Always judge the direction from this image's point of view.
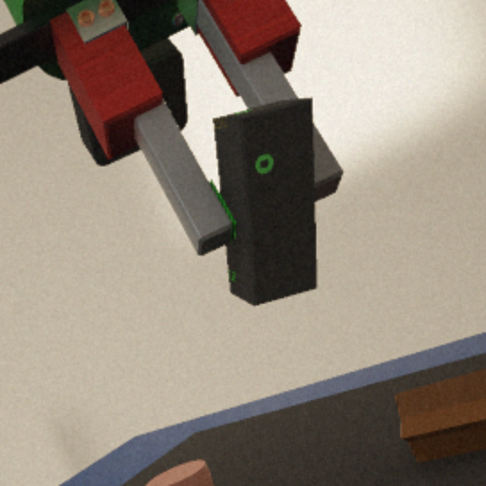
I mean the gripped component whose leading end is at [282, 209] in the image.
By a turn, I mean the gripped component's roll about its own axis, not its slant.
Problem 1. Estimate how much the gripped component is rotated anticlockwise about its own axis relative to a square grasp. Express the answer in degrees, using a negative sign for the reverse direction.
-10

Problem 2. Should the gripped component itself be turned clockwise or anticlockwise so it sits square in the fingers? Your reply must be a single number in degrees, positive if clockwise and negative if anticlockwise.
-10
